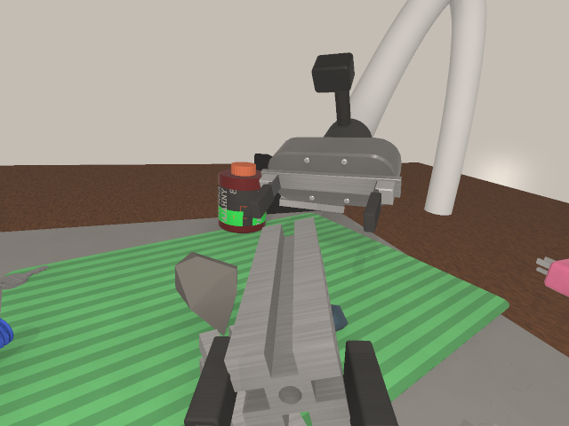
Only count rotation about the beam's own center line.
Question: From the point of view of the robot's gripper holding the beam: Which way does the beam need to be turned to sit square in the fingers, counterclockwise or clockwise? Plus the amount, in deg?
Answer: 13° clockwise
